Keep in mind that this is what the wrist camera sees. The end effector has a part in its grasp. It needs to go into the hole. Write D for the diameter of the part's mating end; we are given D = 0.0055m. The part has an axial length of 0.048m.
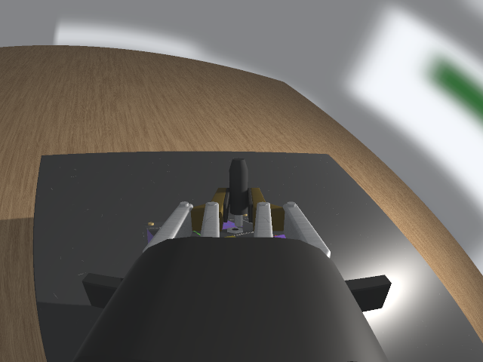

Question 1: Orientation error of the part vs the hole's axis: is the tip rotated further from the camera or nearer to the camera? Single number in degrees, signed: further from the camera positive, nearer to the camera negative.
11
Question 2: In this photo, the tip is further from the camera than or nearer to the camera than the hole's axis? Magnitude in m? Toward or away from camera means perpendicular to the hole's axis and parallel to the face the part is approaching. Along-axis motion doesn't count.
Unclear from this view: probably between 0.0090 m nearer and 0.0030 m further. A closer look or another angle would help.
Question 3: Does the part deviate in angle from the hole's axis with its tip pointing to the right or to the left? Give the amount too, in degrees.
Right, 2 degrees
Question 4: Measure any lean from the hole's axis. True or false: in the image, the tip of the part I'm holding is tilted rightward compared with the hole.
True
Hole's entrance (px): (234, 229)
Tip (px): (238, 226)
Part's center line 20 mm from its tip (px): (238, 199)
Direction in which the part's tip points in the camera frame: [0.00, 0.97, 0.26]
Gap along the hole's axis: 0.0024 m
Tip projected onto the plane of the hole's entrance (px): (238, 229)
